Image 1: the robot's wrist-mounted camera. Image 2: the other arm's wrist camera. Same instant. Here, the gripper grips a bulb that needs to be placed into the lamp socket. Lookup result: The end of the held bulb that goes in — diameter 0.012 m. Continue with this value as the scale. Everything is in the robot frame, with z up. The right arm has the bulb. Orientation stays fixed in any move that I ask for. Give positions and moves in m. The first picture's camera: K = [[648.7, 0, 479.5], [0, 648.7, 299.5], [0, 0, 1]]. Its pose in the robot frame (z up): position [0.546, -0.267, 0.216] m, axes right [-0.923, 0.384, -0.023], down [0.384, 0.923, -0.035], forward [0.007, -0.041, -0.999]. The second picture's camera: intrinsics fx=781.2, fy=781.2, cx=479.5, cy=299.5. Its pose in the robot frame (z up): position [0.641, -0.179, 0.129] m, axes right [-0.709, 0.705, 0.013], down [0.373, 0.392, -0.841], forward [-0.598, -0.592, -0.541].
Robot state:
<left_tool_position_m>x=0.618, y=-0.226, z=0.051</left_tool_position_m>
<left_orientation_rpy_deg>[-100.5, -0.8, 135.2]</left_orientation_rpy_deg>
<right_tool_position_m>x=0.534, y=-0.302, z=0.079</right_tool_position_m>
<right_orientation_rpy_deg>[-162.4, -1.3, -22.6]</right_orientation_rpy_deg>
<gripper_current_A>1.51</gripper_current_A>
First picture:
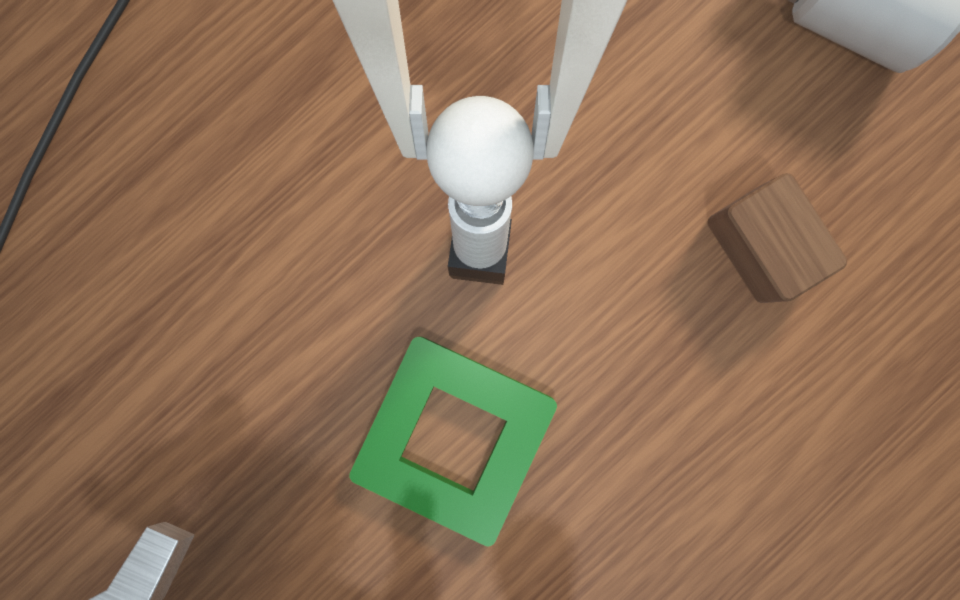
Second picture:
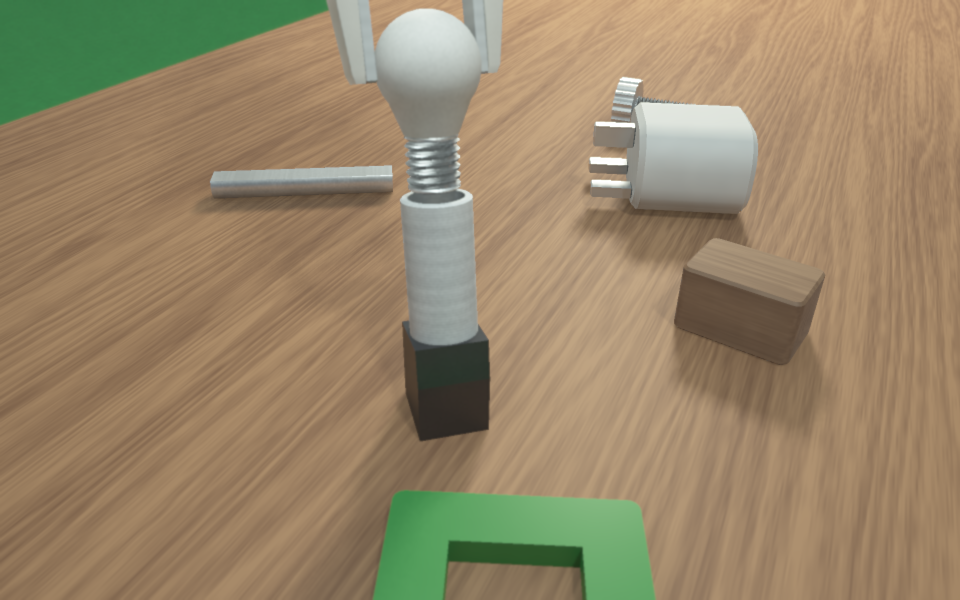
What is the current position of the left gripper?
x=0.618, y=-0.226, z=0.051
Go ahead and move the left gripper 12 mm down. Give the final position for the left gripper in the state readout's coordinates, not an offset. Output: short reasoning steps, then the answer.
Now at x=0.618, y=-0.226, z=0.051
Move by x=0.000, y=0.000, z=-0.012
x: 0.618 + 0.000 = 0.618
y: -0.226 + 0.000 = -0.226
z: 0.051 - 0.012 = 0.039
=> x=0.618, y=-0.226, z=0.039
